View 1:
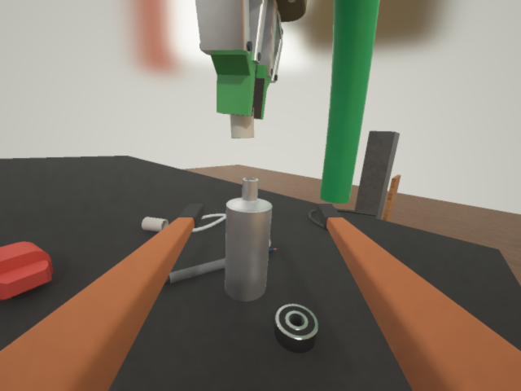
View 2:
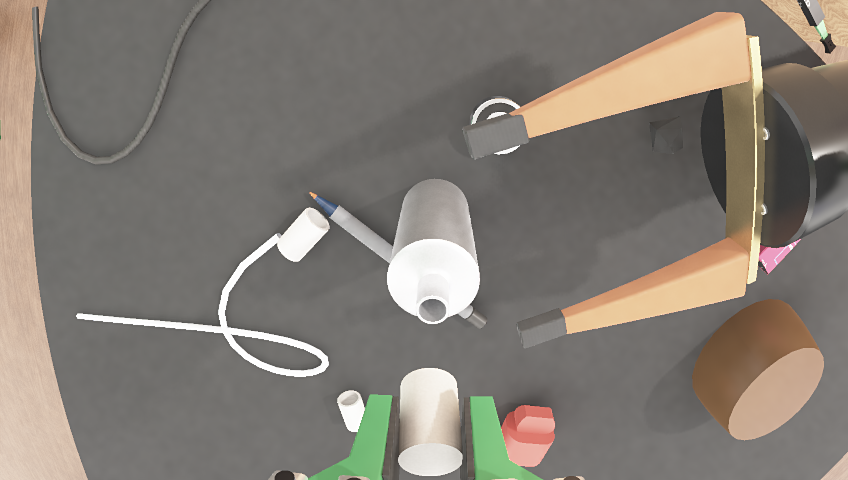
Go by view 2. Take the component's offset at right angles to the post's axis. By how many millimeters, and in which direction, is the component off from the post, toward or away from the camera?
7.7 mm away from the camera

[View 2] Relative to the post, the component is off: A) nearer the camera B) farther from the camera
B

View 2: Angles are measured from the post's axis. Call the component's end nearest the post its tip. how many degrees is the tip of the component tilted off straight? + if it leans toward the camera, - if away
+5°

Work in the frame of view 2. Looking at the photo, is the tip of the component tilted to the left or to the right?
To the left.
